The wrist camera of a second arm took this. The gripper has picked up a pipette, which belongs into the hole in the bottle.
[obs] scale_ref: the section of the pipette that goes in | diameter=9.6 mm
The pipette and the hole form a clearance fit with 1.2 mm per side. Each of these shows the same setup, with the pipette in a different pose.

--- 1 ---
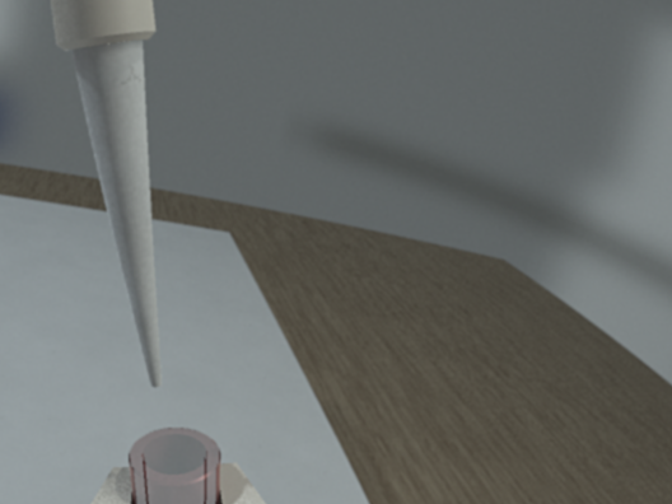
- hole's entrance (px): (174, 453)
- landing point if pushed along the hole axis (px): (160, 456)
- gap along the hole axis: 16.1 mm

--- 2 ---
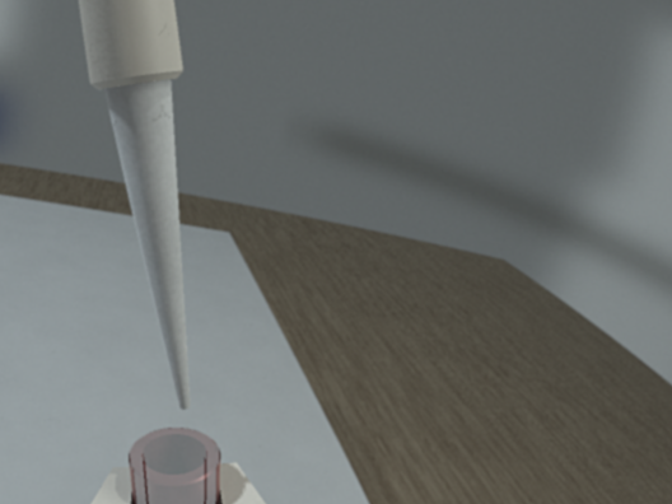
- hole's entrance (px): (174, 453)
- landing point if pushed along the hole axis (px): (186, 452)
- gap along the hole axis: 10.5 mm
